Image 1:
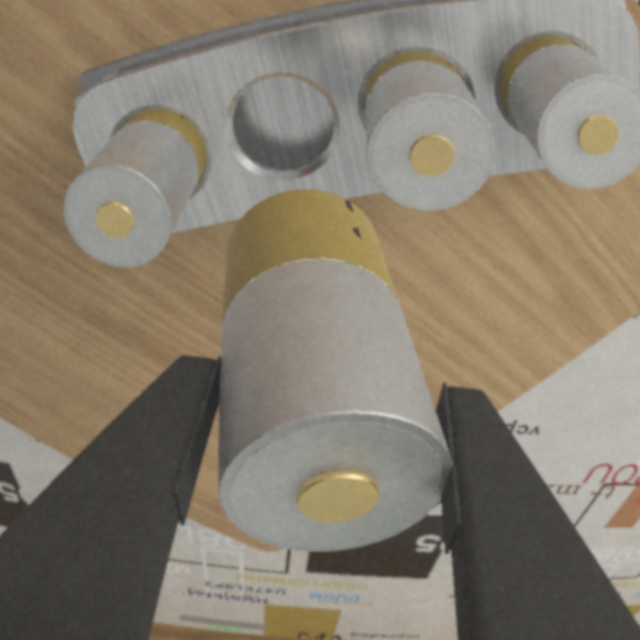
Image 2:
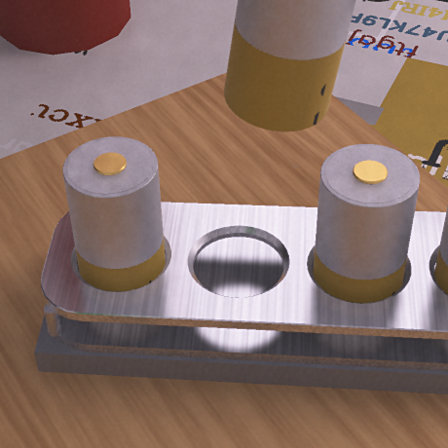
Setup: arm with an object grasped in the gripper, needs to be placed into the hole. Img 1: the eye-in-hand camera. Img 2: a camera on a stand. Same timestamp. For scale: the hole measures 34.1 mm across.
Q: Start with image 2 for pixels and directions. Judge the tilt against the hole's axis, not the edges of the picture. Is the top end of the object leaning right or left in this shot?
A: Right.
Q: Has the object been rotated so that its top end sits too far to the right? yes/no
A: yes
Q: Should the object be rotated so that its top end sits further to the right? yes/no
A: no
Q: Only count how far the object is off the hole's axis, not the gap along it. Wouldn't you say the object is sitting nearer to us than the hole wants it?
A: Yes
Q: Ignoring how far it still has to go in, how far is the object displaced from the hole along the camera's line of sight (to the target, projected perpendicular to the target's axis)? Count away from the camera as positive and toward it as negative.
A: -4.9 mm
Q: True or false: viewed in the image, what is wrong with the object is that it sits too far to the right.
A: True
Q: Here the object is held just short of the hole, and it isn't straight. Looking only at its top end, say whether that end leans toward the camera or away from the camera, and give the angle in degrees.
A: Toward the camera, 2°
